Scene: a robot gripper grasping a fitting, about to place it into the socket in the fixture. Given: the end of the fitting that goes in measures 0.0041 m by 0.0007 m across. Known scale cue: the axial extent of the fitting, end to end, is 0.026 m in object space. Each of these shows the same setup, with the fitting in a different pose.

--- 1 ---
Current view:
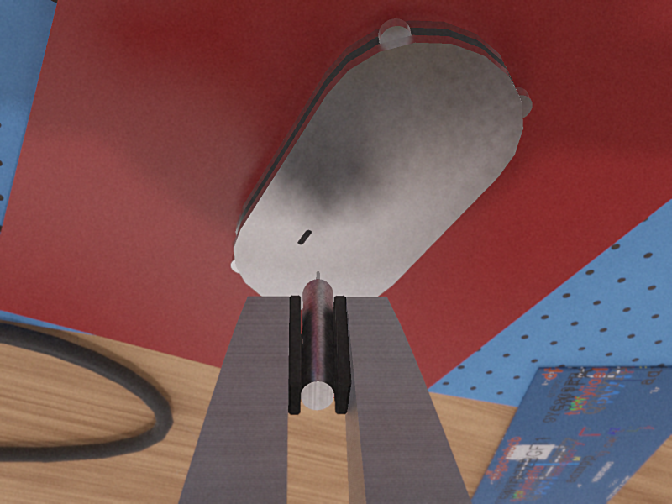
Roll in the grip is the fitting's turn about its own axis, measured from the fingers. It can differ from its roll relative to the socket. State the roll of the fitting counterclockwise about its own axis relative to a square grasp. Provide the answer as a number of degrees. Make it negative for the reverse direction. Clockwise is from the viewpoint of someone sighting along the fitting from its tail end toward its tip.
1
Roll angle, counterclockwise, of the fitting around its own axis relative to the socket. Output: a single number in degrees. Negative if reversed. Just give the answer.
27
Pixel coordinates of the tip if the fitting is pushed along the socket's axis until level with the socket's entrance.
(317, 247)

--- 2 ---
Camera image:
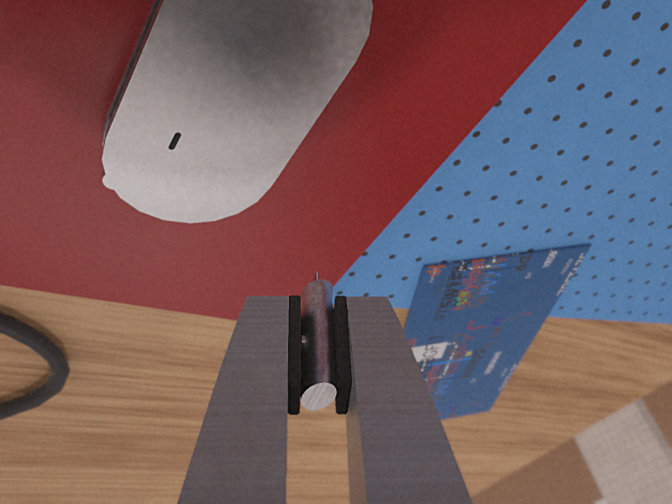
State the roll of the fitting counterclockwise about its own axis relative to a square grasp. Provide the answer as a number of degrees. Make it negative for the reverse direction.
-14
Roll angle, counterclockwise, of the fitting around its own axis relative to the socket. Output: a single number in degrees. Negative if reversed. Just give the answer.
14
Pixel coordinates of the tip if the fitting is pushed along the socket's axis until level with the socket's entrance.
(290, 179)

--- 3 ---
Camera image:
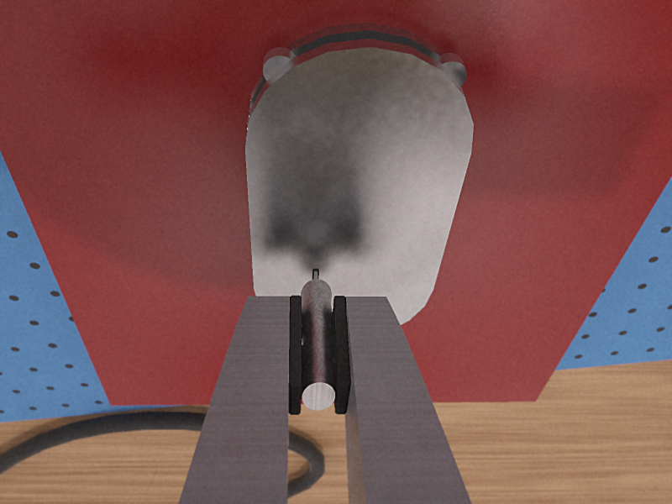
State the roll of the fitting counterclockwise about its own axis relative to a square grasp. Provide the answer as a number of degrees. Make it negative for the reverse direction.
0
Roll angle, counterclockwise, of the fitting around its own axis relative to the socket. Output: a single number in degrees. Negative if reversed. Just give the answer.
0
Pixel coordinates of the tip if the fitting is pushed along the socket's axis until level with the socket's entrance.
(315, 276)

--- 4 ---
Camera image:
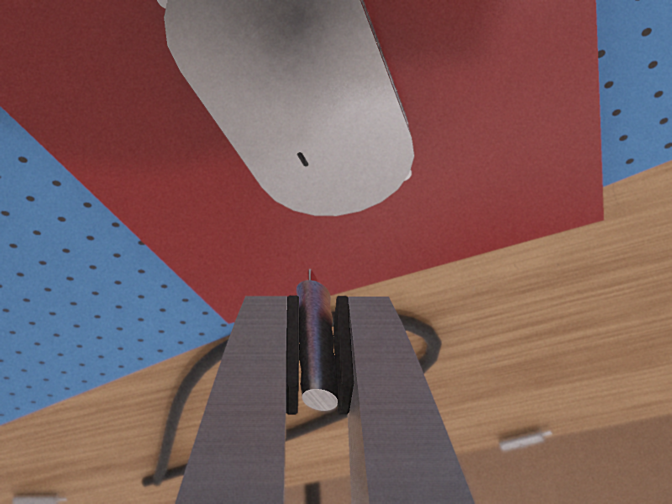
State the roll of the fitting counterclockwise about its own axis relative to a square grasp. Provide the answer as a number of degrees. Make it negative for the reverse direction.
22
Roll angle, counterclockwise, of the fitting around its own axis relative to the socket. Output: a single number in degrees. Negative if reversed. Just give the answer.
-2
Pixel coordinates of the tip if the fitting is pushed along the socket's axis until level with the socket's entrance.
(305, 165)

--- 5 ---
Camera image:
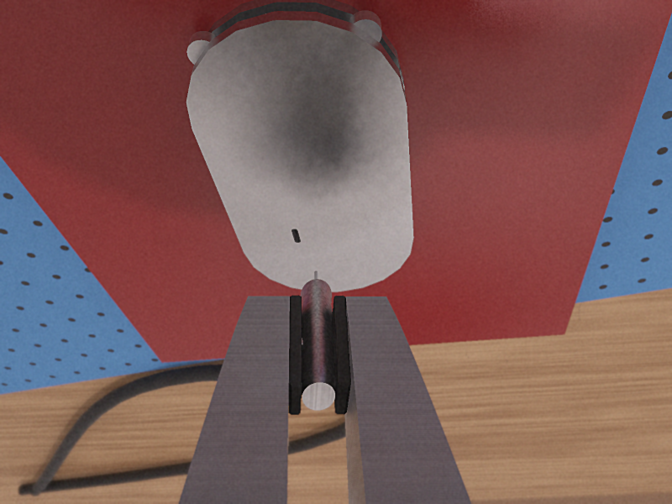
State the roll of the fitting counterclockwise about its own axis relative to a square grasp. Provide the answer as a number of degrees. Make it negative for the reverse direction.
0
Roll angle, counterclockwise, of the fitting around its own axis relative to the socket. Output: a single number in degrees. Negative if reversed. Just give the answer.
-11
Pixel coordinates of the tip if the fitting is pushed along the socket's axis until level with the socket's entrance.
(316, 234)

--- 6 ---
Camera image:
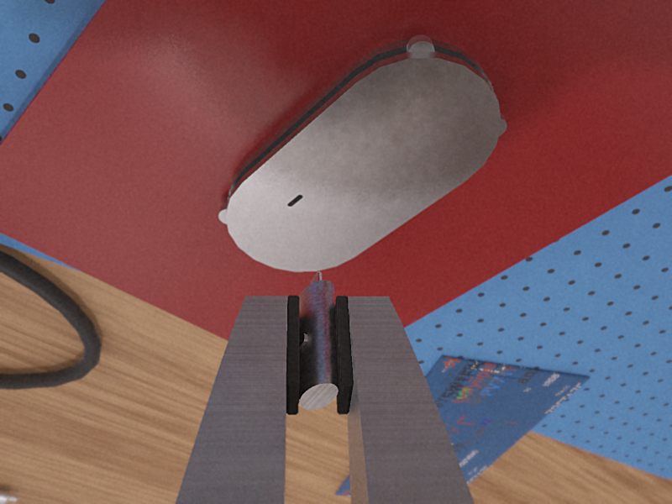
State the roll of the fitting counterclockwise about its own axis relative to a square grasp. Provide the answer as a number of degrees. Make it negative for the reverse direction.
-24
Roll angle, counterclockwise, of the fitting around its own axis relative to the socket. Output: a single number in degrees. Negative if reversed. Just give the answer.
18
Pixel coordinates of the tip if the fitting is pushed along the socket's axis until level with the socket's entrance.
(313, 187)

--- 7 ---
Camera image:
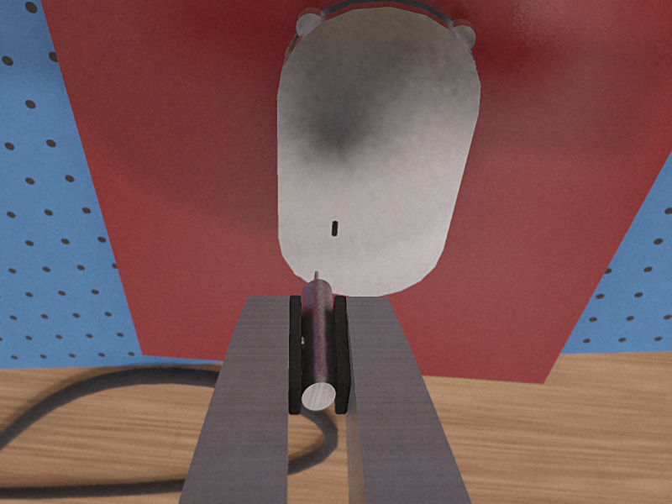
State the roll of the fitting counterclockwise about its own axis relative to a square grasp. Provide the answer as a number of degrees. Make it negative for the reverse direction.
-6
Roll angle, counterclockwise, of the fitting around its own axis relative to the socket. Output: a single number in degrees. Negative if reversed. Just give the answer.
-6
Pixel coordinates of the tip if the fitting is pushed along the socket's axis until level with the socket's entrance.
(320, 223)

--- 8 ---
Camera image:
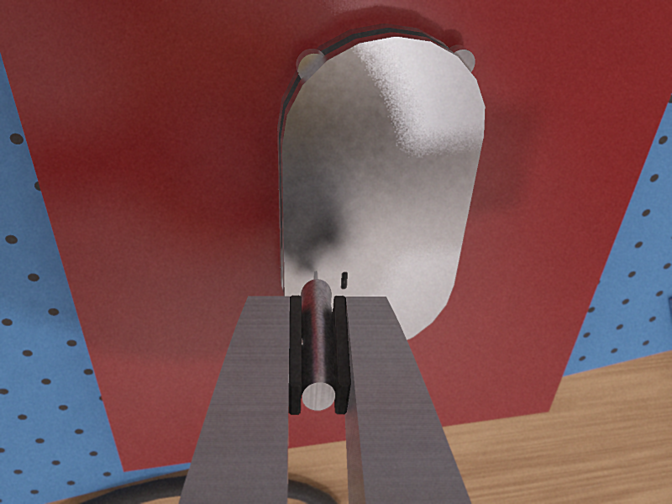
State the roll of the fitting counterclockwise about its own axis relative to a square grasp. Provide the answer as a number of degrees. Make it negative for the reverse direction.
0
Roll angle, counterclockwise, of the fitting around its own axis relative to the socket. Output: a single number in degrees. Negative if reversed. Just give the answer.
0
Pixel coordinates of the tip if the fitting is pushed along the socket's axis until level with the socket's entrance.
(314, 271)
